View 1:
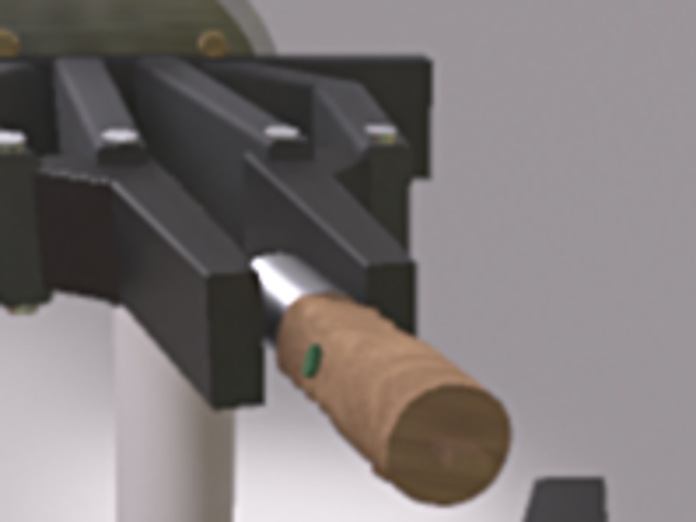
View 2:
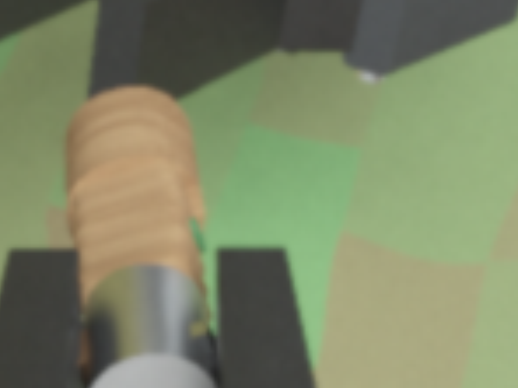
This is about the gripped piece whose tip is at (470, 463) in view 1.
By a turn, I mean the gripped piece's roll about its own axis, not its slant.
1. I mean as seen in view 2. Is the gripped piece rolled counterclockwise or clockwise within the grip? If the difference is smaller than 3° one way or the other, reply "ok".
counterclockwise

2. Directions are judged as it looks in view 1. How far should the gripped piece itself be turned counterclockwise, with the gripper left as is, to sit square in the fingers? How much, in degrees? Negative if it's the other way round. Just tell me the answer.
17

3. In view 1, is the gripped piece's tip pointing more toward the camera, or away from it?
toward

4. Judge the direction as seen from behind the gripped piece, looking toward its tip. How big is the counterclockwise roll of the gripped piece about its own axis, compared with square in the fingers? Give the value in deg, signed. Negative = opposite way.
17
